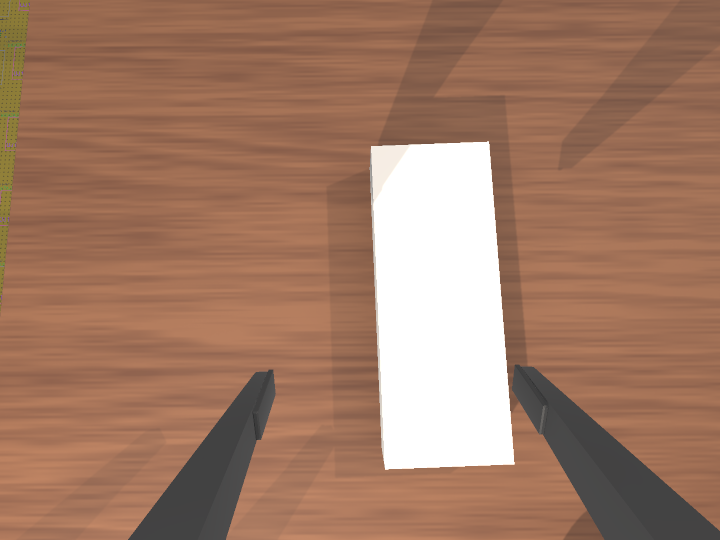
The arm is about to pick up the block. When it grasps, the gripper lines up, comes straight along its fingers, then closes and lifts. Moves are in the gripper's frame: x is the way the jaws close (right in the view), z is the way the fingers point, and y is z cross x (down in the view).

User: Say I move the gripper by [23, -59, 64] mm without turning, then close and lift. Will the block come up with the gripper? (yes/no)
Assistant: no
